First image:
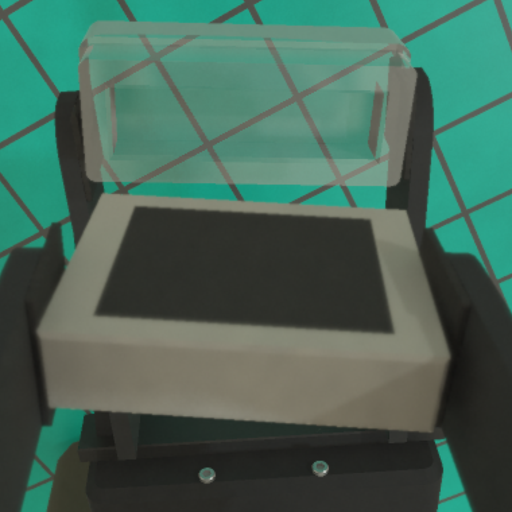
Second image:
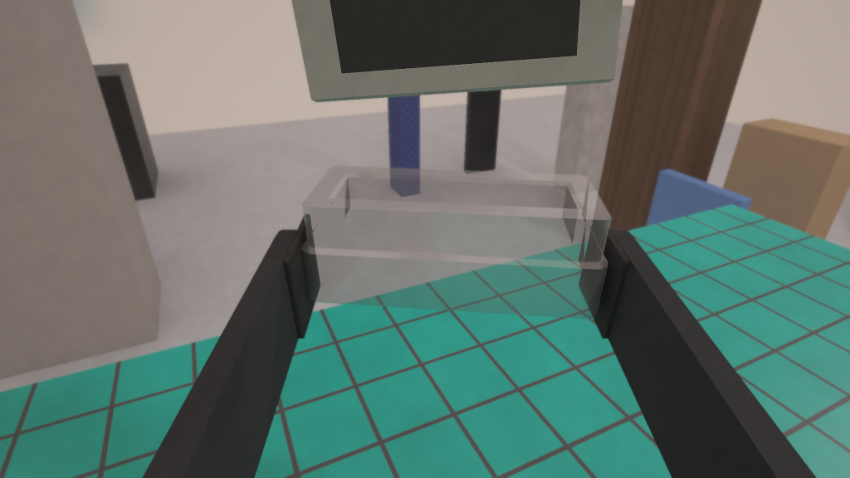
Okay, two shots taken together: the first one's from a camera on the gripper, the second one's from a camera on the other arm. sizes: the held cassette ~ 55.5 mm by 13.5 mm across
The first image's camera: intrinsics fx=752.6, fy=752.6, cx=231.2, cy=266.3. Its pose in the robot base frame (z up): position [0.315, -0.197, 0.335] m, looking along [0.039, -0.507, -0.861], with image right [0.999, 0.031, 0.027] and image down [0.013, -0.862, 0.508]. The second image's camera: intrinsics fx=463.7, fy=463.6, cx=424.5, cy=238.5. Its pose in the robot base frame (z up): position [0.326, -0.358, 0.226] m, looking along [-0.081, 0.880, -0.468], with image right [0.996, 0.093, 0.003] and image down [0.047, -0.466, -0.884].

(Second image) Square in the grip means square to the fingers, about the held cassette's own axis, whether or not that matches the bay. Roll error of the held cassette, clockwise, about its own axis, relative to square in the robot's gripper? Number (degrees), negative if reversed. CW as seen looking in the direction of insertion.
0.0
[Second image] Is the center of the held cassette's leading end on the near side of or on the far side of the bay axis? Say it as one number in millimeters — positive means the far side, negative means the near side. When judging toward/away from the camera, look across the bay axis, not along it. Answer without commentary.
-11
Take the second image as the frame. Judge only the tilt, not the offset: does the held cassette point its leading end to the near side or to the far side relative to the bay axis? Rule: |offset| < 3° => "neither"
neither
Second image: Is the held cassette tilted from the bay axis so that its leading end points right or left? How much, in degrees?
5.2° right
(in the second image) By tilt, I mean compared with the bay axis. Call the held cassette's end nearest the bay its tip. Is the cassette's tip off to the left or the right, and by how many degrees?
The right, 5.2°
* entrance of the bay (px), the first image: (246, 126)
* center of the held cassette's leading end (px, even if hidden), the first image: (251, 232)
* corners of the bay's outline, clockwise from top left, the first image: (109, 89), (385, 94), (375, 161), (112, 156)
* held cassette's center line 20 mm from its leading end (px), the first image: (246, 290)
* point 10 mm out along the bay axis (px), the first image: (249, 144)
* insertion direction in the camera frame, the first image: [-0.03, -0.52, 0.85]
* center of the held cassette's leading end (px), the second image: (458, 86)
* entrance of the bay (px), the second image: (454, 189)
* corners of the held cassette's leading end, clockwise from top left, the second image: (316, 102), (333, 89), (593, 71), (609, 82)
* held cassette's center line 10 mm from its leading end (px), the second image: (455, 31)
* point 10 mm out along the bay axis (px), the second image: (456, 150)
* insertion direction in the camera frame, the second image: [-0.01, 0.87, 0.48]
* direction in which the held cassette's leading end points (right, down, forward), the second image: [0.08, 0.88, 0.47]
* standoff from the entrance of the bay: 26 mm
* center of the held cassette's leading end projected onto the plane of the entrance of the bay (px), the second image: (453, 208)
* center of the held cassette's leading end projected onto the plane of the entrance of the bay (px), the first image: (245, 173)
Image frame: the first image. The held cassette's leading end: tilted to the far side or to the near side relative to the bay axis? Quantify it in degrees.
1.0° to the far side
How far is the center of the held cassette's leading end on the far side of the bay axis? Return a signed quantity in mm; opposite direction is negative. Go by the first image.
11
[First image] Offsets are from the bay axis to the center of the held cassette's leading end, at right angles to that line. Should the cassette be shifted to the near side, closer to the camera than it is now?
Yes
